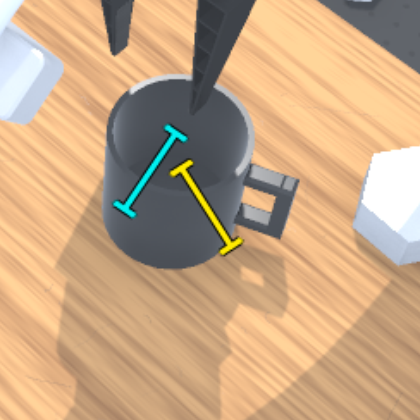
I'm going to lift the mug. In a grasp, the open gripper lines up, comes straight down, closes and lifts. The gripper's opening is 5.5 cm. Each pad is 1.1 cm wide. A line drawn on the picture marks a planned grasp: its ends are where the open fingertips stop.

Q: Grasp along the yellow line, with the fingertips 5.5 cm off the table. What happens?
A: It's held firmly, and lifts cleanly.
